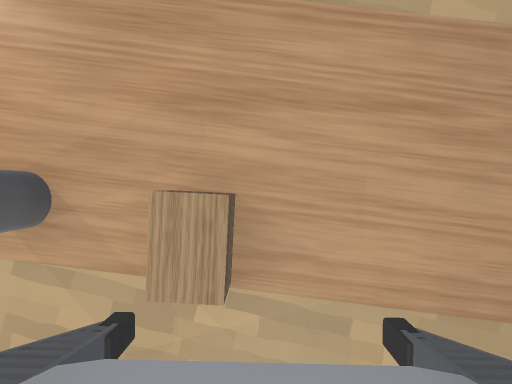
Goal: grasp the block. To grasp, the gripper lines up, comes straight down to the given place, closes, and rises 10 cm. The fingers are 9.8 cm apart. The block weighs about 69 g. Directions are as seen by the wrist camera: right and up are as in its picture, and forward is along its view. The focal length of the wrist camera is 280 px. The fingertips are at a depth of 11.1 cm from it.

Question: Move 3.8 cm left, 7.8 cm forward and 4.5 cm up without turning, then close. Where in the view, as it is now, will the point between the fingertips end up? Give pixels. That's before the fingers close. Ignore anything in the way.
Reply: (200, 205)

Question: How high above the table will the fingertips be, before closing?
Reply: 1.0 cm

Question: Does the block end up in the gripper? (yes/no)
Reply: yes

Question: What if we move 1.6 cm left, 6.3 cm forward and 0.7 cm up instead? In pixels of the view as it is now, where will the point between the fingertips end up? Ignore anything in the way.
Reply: (231, 267)

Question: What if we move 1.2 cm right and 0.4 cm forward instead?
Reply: (287, 324)

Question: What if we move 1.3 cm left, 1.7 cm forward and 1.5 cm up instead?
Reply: (229, 277)

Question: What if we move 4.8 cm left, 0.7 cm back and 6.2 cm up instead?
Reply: (129, 170)

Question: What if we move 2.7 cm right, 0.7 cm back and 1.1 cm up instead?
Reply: (329, 308)

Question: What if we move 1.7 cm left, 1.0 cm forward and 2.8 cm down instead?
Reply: (218, 382)

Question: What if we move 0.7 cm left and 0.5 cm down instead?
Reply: (239, 341)
